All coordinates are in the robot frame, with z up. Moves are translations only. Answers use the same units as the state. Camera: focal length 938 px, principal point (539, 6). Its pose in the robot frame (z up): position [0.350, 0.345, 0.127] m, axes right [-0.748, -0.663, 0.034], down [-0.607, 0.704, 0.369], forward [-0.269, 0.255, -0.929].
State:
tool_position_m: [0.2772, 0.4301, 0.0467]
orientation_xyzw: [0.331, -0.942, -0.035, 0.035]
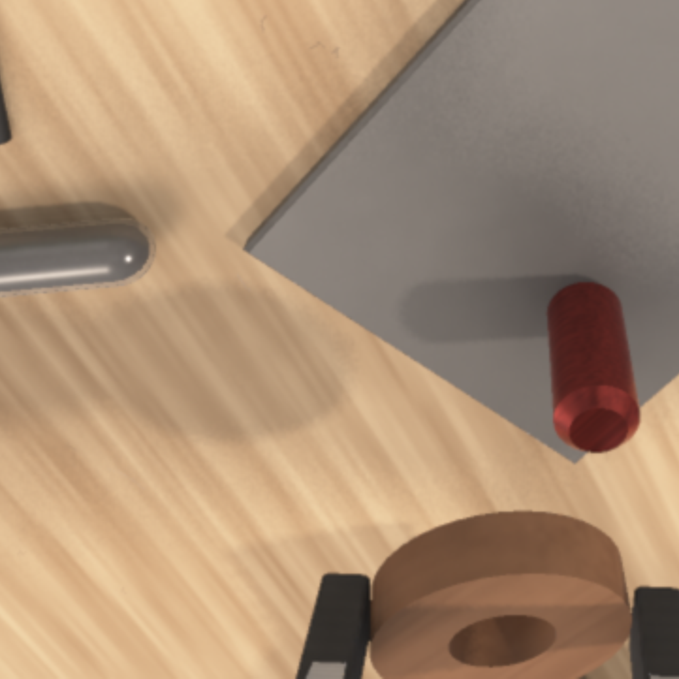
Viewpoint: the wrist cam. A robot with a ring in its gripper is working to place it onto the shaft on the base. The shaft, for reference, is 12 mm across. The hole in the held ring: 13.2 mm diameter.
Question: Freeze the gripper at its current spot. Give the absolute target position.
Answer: [0.2772, 0.4301, 0.0467]
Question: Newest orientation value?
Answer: [0.331, -0.942, -0.035, 0.035]
